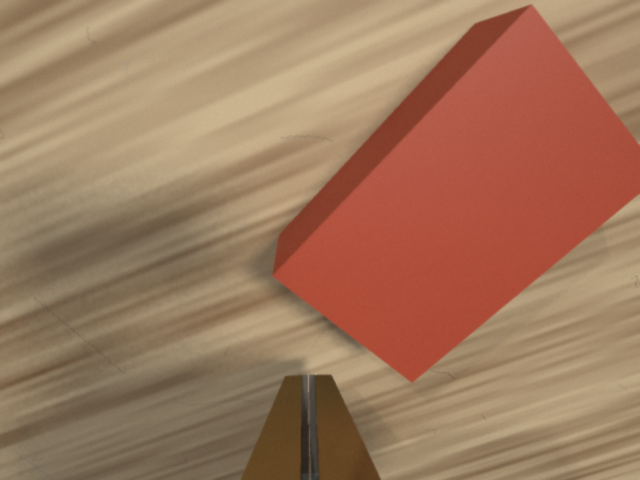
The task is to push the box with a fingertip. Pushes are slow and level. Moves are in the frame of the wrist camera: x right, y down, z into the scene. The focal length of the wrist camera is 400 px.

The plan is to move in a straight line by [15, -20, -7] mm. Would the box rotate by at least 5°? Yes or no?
No

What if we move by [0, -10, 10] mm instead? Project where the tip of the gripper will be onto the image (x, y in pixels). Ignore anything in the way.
[309, 330]
